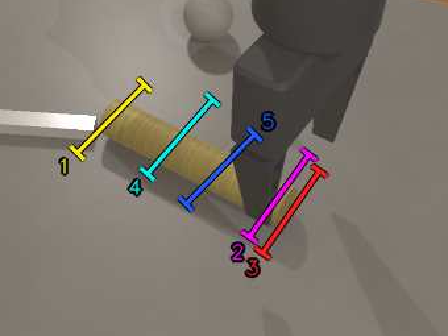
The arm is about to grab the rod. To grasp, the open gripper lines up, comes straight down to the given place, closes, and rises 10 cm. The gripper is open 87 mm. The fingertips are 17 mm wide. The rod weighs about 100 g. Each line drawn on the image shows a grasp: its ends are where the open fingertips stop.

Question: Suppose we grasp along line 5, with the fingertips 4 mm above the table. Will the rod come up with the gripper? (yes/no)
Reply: yes
